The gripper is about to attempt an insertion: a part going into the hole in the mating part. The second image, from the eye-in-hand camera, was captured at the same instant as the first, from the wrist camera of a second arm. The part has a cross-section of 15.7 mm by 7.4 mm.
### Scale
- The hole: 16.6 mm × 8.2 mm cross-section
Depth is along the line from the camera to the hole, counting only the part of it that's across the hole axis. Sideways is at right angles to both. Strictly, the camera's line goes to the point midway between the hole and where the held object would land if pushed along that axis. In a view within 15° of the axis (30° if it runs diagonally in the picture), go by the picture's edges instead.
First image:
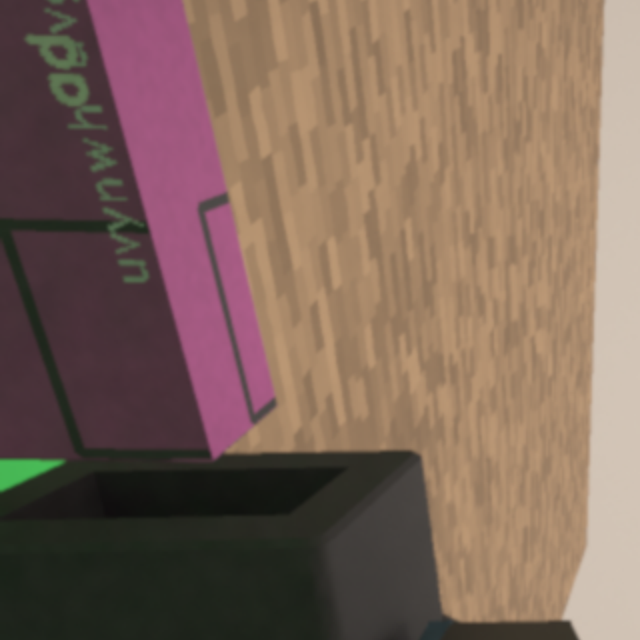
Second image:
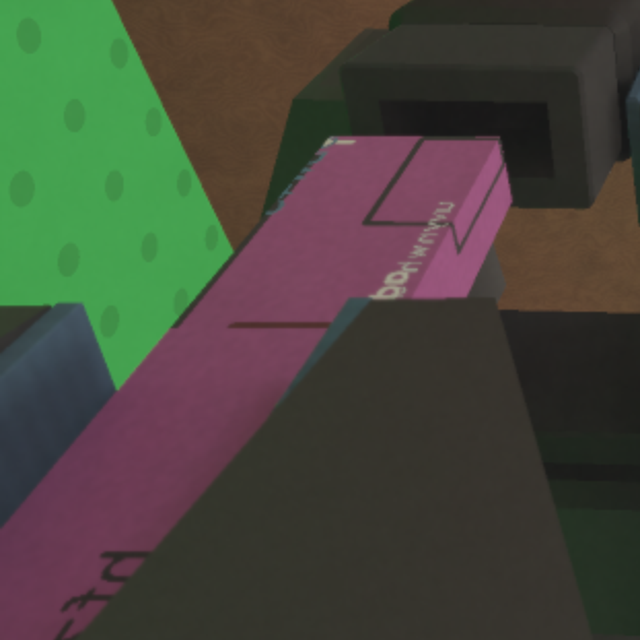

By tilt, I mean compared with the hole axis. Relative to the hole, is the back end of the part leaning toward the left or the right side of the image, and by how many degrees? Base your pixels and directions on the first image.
Toward the left side, 3 degrees

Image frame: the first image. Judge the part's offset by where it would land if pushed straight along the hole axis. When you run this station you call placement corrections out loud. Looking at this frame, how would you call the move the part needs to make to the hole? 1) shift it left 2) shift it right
2

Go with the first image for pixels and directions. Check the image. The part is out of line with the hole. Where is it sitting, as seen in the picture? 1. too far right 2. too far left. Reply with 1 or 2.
2

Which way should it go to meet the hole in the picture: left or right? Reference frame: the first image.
Right

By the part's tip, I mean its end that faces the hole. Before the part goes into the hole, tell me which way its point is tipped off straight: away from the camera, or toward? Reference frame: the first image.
Away

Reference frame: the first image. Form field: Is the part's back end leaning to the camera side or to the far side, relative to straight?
The back end leans 8° to the camera side.

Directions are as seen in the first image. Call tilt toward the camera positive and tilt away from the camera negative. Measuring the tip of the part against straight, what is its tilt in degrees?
-8°
